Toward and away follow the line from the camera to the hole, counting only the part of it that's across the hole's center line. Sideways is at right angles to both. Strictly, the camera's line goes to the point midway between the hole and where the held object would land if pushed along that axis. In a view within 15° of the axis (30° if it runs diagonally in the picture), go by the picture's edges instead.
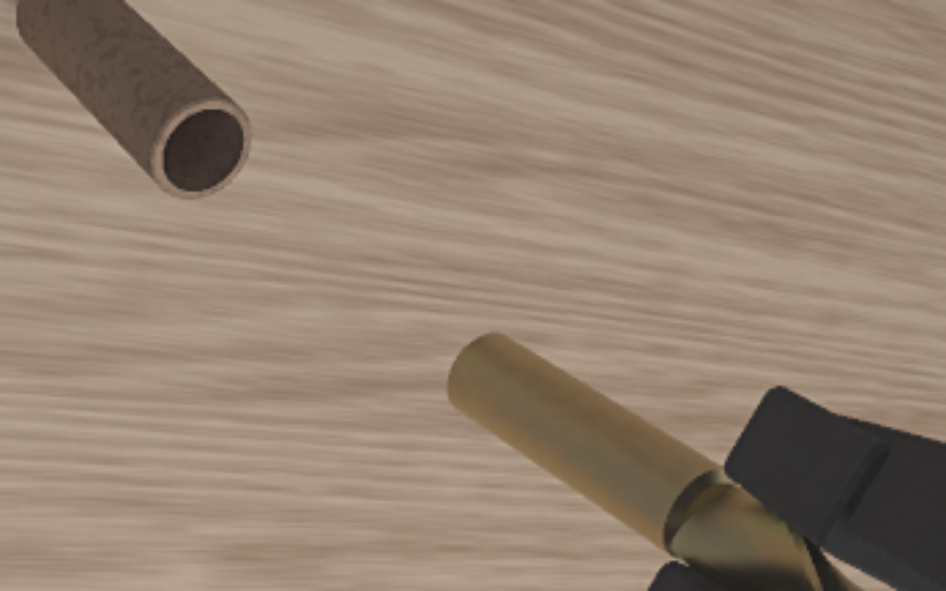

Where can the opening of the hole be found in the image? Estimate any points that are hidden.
(203,150)
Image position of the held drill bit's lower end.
(476,369)
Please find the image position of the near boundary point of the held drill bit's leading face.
(459,353)
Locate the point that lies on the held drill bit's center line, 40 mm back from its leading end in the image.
(765,555)
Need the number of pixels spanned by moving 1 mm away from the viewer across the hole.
5.9
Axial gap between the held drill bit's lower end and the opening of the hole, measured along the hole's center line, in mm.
62 mm
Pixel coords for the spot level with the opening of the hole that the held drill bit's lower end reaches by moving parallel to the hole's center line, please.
(213,119)
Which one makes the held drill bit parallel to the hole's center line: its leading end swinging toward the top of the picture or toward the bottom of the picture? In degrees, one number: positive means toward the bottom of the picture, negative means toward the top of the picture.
-8
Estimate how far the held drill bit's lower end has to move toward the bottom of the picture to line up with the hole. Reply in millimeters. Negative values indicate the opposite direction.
4
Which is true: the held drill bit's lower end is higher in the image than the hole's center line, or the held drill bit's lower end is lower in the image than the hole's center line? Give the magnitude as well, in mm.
Higher, 4 mm
